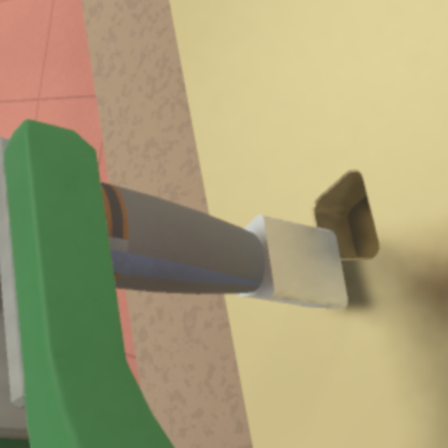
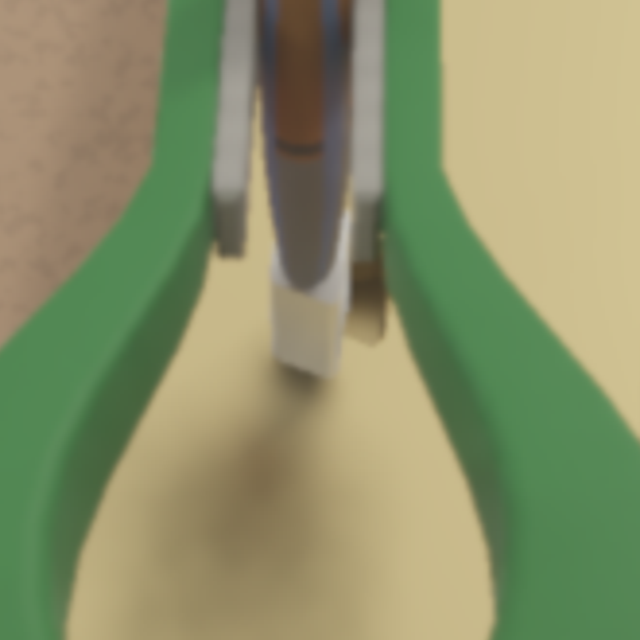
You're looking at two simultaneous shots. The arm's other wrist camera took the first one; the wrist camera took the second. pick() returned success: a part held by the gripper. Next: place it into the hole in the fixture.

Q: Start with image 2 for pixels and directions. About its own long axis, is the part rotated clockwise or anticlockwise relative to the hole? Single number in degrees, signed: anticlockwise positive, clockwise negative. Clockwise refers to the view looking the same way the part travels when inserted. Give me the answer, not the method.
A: 0
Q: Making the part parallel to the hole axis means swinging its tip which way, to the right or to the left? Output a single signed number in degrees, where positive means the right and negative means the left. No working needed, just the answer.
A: -5
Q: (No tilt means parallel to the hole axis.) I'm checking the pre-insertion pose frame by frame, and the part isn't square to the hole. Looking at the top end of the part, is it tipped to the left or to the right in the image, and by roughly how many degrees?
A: To the left, about 5°
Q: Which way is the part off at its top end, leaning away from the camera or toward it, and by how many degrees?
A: Away from the camera, 5°
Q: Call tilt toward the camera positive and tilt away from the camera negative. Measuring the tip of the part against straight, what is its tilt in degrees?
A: +5°
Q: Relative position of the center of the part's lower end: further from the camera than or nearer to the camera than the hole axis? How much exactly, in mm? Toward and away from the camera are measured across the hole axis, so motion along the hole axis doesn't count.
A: 4.9 mm nearer
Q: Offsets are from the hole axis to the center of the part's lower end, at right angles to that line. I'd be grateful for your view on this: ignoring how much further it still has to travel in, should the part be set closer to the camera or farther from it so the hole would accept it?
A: farther
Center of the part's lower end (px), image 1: (322, 275)
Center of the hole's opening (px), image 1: (342, 221)
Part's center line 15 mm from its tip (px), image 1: (201, 253)
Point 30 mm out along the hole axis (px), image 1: (103, 173)
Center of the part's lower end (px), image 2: (309, 332)
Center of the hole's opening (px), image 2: (349, 287)
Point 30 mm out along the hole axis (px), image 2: (391, 44)
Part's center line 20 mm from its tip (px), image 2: (308, 156)
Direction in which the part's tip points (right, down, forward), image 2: [-0.09, 0.67, 0.74]
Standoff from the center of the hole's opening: 1.4 mm
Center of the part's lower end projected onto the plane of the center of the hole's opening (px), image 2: (307, 341)
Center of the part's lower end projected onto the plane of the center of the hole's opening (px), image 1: (331, 277)
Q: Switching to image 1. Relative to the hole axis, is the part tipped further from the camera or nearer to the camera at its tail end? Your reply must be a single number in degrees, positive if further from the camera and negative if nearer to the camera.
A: 6
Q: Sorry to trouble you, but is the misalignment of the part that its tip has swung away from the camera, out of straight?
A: No
